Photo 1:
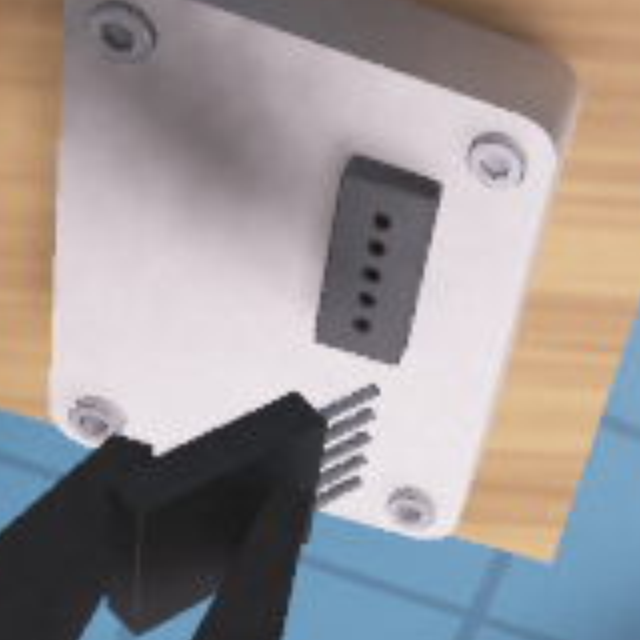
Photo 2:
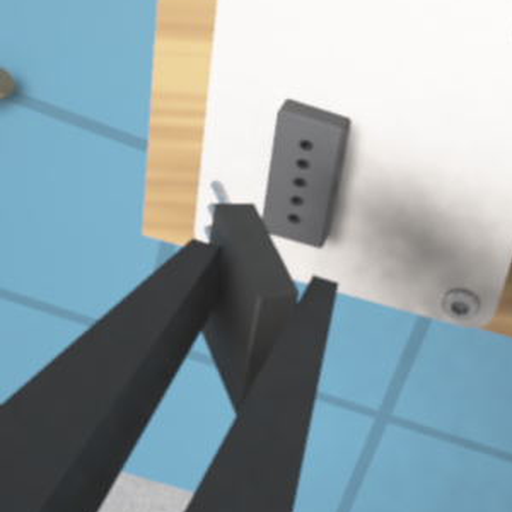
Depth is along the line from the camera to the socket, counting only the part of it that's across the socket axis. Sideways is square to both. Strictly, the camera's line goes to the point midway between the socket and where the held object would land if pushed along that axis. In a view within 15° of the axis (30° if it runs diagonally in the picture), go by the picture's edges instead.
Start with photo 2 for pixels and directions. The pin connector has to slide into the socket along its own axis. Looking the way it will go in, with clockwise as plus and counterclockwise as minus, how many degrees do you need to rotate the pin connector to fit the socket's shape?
-2.0°

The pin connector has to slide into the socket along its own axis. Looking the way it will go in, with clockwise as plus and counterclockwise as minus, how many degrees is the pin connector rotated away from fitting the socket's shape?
+2.0°

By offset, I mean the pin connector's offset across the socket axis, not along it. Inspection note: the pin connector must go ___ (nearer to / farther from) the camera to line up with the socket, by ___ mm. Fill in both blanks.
Farther from, 2 mm

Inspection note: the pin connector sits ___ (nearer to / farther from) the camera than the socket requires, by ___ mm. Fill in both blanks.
Nearer to, 2 mm

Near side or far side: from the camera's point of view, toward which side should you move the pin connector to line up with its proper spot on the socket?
Far side

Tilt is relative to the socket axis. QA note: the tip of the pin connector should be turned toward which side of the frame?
Right

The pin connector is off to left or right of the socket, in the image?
Left

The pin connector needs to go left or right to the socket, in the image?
Right
